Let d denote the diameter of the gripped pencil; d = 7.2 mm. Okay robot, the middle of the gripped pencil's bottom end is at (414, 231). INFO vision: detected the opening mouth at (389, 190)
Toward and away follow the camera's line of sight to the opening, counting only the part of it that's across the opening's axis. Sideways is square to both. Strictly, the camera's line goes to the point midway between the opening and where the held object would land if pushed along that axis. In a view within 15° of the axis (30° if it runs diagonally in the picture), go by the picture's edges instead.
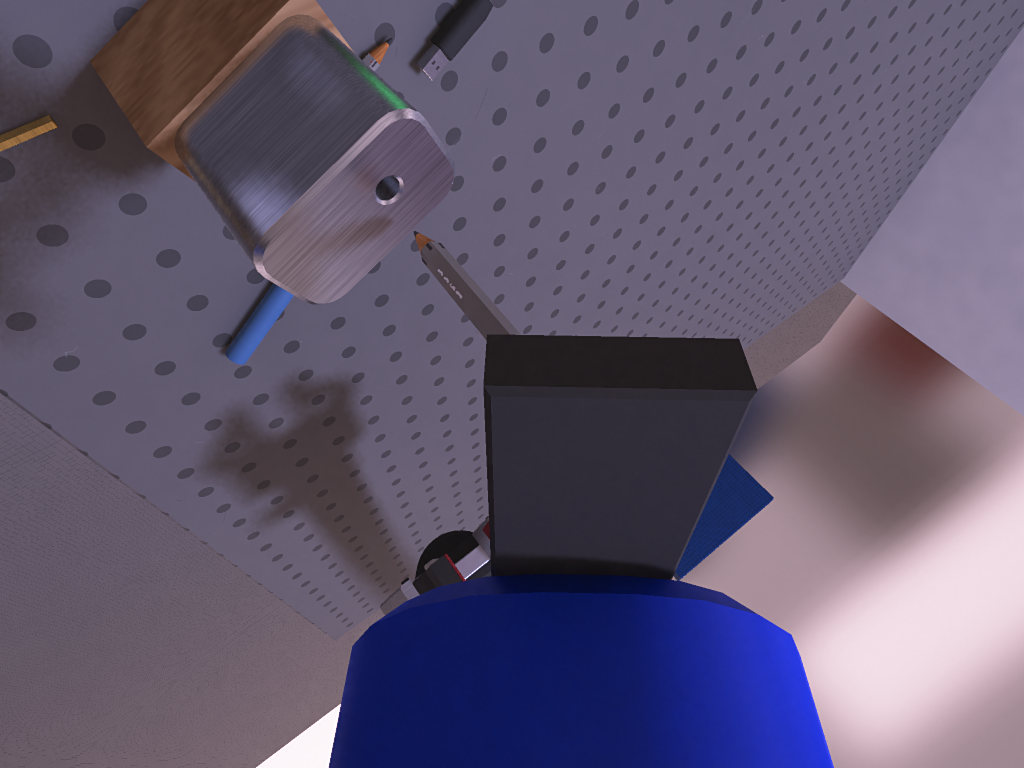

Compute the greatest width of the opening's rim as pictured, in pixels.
27 px
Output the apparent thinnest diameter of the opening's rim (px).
21 px
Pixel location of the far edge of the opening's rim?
(396, 197)
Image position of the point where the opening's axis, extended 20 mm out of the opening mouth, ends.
(427, 231)
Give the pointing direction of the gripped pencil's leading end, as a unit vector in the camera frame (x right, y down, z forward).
[-0.50, -0.63, 0.59]
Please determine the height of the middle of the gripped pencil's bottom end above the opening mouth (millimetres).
8.6 mm
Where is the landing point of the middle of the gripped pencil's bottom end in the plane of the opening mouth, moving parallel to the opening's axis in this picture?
(399, 215)
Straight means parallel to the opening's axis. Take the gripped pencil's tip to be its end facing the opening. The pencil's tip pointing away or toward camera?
away
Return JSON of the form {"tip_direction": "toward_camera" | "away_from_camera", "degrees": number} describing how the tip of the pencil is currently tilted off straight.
{"tip_direction": "away_from_camera", "degrees": 11.5}
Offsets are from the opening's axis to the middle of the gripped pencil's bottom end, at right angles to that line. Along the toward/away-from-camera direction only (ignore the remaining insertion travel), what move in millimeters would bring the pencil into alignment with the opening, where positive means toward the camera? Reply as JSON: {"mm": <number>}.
{"mm": 9.6}
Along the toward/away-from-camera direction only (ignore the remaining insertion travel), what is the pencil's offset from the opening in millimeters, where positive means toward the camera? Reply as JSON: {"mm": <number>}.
{"mm": -9.6}
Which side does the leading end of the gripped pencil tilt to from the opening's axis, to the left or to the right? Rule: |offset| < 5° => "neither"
neither
